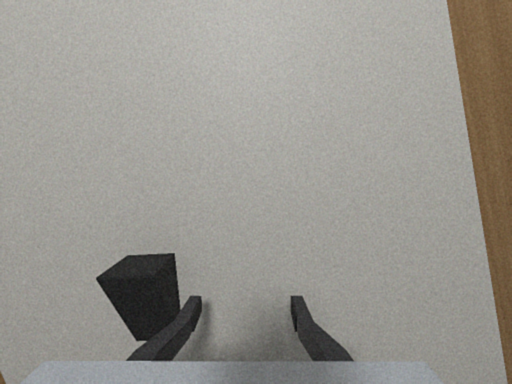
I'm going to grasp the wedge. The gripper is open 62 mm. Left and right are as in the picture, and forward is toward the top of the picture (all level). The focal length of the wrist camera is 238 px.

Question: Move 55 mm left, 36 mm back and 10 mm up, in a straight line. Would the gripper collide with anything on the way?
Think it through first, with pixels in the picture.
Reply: Path of the gripper's tip: [246, 303] to [165, 360]
Height above the table: 30 mm to 40 mm
Nothing is in the way.
Answer: No.

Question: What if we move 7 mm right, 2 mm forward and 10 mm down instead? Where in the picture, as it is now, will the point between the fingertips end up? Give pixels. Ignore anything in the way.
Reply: [256, 292]

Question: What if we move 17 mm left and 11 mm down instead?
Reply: [224, 293]
